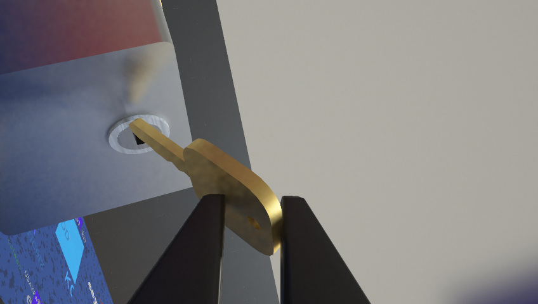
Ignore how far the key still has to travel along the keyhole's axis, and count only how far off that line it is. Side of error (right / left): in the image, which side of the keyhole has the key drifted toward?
Left
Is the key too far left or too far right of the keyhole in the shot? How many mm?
Left, 1 mm
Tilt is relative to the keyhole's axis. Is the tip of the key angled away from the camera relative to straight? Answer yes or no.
yes
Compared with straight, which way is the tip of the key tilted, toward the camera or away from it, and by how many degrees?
Away from the camera, 14°
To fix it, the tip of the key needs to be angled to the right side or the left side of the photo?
It needs to be angled to the right side.
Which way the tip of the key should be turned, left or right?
It should be turned to the right.
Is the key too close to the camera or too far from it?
Too close
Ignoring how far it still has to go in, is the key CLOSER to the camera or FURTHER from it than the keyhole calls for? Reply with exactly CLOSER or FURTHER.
CLOSER
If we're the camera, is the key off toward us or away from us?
toward us
